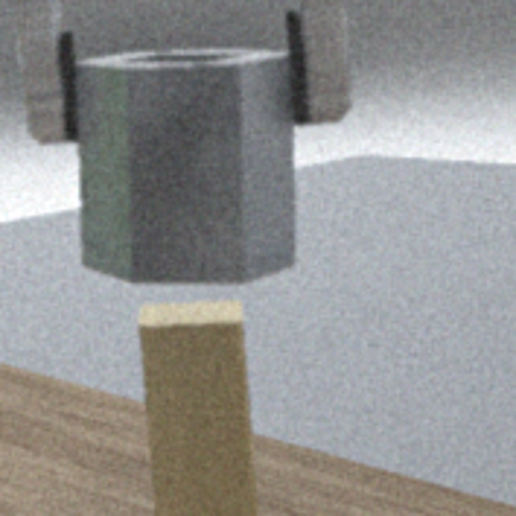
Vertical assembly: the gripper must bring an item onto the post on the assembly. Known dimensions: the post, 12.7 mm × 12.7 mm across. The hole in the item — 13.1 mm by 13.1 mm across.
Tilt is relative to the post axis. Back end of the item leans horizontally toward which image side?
Right
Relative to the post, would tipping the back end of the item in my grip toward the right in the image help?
No
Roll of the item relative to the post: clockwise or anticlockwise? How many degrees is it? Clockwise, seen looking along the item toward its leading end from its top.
Clockwise, 29°
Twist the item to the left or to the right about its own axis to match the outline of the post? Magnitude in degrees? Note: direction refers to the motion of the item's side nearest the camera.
Right, 29°
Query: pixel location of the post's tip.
(190, 312)
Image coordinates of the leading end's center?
(187, 267)
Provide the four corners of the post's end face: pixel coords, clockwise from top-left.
(141, 304), (241, 300), (243, 321), (137, 325)
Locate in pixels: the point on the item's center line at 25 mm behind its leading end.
(182, 74)
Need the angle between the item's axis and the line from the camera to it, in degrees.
79°
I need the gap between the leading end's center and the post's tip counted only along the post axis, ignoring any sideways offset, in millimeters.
6 mm
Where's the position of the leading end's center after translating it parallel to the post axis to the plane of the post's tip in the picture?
(191, 314)
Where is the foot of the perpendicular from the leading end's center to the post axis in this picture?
(186, 265)
